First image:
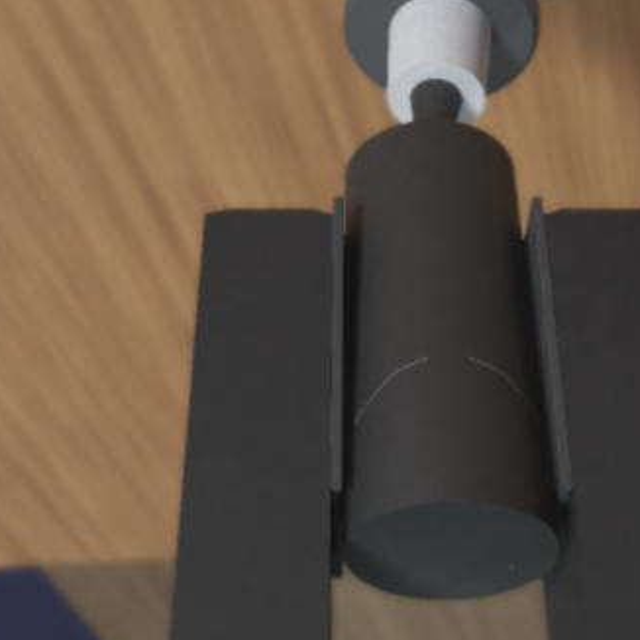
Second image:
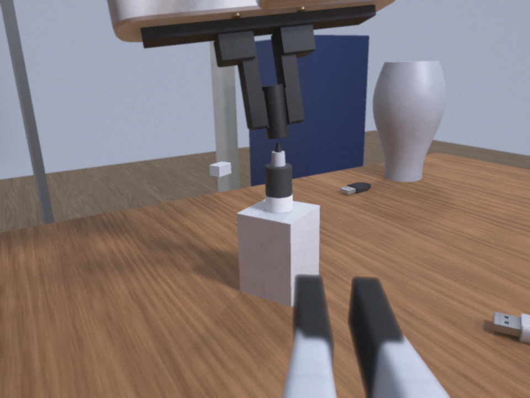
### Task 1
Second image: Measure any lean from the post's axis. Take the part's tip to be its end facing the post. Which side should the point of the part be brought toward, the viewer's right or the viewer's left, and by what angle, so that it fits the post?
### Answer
The viewer's left, 6°
